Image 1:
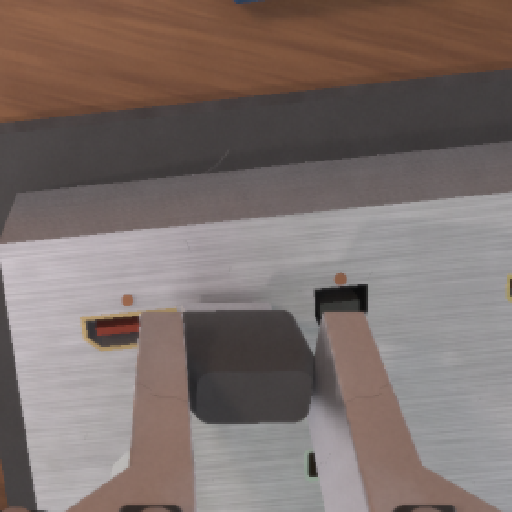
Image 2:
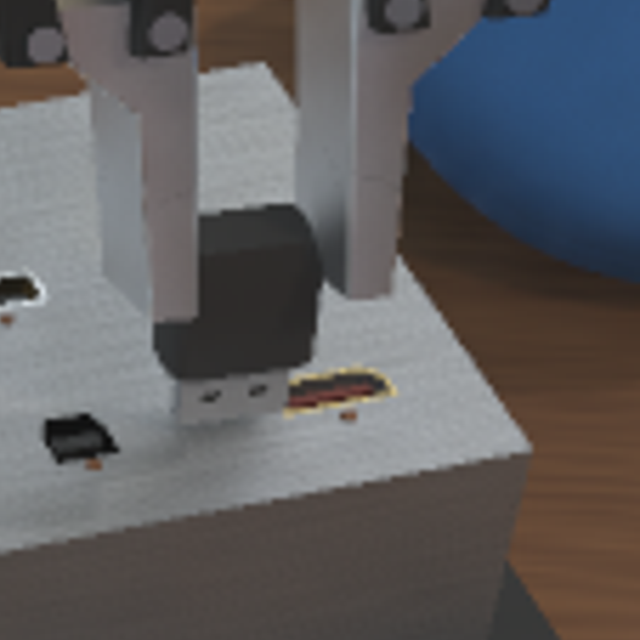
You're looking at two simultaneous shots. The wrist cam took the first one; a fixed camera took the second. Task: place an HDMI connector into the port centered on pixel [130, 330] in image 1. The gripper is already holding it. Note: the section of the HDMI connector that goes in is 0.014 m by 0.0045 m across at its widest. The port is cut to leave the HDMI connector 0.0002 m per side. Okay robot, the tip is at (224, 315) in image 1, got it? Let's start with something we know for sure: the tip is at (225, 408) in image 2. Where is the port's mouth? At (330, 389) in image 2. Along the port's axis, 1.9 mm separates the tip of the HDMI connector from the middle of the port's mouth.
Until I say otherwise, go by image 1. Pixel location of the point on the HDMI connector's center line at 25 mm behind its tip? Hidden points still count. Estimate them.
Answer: (249, 385)

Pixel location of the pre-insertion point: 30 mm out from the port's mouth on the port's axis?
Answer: (135, 406)

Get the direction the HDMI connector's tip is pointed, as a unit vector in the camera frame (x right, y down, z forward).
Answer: [-0.03, -0.43, 0.90]

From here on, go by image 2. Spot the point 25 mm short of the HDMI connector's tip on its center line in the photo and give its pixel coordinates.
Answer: (243, 252)

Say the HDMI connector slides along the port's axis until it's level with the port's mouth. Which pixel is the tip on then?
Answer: (223, 420)

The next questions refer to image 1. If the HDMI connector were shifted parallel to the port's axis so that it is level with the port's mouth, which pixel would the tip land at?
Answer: (223, 311)

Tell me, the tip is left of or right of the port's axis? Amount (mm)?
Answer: Right, 15.5 mm

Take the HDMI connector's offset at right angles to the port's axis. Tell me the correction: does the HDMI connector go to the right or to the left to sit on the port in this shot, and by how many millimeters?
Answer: To the left, 15.5 millimeters

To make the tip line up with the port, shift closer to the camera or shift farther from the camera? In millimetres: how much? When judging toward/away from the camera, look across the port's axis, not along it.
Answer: Farther, 0.2 mm

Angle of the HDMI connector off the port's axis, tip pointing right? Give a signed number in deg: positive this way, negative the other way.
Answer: -1

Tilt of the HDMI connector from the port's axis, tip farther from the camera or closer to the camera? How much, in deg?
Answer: Closer, 4°

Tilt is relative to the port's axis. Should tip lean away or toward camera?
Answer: away

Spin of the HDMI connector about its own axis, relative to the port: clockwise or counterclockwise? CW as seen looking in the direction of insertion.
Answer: Clockwise

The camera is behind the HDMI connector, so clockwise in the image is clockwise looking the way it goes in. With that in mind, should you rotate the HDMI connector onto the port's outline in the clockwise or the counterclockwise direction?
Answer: Rotate it in the counterclockwise direction.

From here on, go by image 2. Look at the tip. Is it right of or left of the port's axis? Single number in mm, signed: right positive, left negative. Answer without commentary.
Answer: -12.1

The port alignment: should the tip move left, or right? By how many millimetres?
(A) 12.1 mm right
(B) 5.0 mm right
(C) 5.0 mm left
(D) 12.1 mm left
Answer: A

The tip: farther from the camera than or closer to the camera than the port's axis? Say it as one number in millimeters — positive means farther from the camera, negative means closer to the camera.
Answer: -9.6

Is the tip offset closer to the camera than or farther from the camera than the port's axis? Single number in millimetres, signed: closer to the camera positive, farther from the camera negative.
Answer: 9.6
